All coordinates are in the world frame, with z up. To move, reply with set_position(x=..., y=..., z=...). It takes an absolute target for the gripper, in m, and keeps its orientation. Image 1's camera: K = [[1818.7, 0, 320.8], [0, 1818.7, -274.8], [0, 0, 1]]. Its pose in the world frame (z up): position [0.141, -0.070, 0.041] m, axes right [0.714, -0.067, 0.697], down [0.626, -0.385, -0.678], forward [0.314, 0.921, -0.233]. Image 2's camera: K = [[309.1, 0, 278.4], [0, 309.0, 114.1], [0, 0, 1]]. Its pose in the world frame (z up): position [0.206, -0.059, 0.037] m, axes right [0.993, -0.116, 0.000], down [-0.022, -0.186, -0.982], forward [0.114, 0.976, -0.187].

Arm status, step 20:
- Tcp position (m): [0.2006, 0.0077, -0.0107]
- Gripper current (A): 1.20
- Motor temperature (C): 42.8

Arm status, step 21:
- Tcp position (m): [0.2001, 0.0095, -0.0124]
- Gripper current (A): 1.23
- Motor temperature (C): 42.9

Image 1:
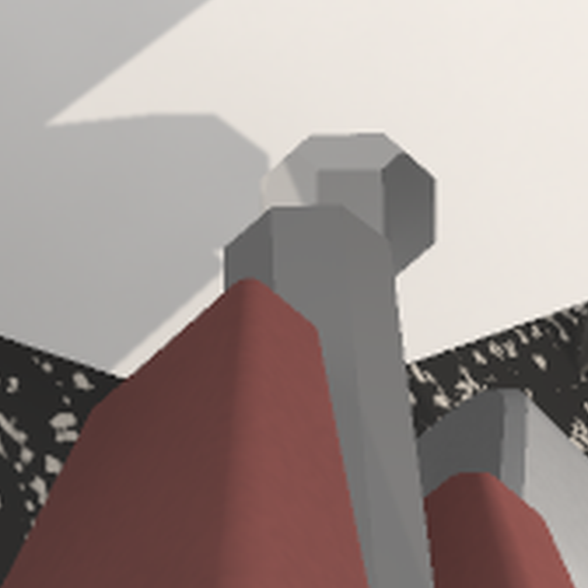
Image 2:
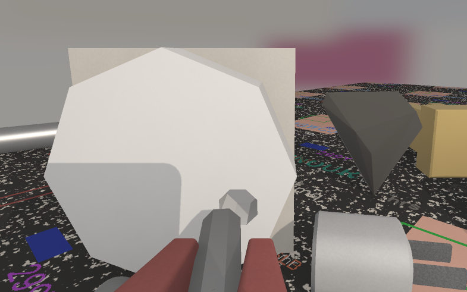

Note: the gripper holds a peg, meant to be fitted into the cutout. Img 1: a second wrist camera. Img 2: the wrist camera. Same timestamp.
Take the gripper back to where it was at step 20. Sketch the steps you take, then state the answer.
Now at [0.2001, 0.0095, -0.0124]
Move by [0.0005, -0.0018, 0.0017]
x: 0.2001 + 0.0005 = 0.2006
y: 0.0095 - 0.0018 = 0.0077
z: -0.0124 + 0.0017 = -0.0107
Final answer: set_position(x=0.2006, y=0.0077, z=-0.0107)

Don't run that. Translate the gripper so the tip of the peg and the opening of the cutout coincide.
set_position(x=0.2046, y=0.0187, z=-0.0121)
